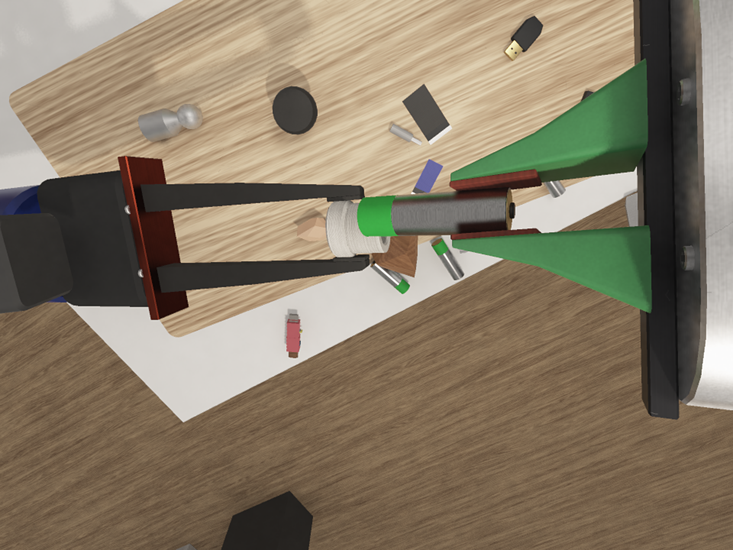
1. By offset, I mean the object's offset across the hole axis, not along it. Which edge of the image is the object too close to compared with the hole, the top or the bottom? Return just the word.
top

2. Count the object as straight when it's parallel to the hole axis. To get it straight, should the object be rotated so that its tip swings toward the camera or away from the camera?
Toward the camera

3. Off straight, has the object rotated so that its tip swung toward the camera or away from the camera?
Away from the camera

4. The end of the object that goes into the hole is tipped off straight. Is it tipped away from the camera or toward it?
away

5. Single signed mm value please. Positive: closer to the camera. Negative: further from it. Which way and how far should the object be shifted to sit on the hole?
-33.8

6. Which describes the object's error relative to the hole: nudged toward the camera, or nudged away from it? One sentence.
It's nudged toward the camera.
